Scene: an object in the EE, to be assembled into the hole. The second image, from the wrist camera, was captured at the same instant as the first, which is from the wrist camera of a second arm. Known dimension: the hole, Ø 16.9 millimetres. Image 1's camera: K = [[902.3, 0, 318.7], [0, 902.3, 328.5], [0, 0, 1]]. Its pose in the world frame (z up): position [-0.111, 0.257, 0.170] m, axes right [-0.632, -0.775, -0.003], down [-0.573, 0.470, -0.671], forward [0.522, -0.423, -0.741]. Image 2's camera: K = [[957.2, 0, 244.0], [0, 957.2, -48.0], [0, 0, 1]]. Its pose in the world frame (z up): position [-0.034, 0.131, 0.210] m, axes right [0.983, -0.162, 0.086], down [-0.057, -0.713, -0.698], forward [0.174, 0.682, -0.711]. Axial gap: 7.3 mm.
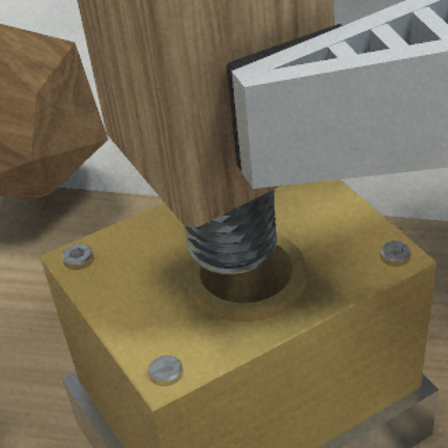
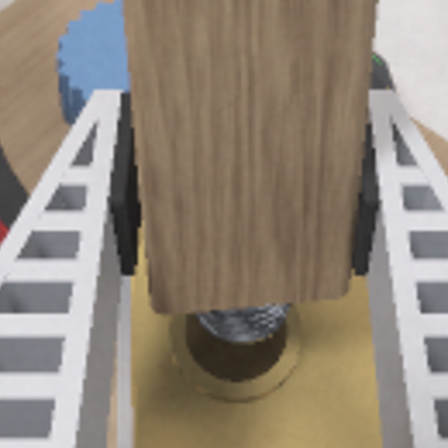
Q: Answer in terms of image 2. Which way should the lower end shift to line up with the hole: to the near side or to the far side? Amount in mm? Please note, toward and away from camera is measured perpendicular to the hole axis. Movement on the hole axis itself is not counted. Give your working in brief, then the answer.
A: Image 2: lower end at (242, 297), hole at (236, 328)
Image 1: lower end at (232, 241), hole at (246, 269)
Let g be the gap along the axis, d the offset away from image 2's camera, and s the offset to the right in image 2
s ≈ 0.1 mm
In image 2 it looks 4.8 mm out along the axis: 0.4 g + 0.92 d = 4.8
In image 1 it looks 5.0 mm out along the axis: 0.72 g - 0.16 d + 0.67 s = 5.0
Solving: g = 7.3 mm, d = 2.0 mm
So: 2.0 mm to the near side
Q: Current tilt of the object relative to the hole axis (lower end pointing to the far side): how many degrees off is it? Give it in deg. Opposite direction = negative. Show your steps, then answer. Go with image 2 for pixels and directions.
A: If it were straight, the object would be seen about 25° from end-on
It's seen about 28° from end-on
Its tail end leans 28 - 25 = 3° to the far side, so its lower end points to the near side
So: -3
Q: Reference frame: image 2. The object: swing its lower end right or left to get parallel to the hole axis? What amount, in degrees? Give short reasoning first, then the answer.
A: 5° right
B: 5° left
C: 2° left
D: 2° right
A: Lower end at (242, 297)
50 mm back along its center line: (241, 97)
If it were straight, that would be at (277, 114)
The difference has a component of 38.2 px left
At about 8.19 px/mm, that's 38.2 / 8.19 = 4.7 mm
Its tail end leans asin(4.7 / 50) = 5° that way, so its lower end points right
So: B
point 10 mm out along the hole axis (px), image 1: (242, 227)
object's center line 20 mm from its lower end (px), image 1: (221, 155)
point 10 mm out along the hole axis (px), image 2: (241, 301)
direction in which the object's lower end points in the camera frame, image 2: [0.00, 0.74, 0.68]
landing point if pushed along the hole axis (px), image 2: (238, 316)
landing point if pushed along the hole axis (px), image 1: (235, 271)
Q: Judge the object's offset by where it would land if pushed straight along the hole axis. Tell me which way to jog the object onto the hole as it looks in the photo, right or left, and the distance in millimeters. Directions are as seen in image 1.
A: Right, 2.0 millimeters
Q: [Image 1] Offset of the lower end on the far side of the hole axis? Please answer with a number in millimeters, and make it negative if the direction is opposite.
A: -0.4
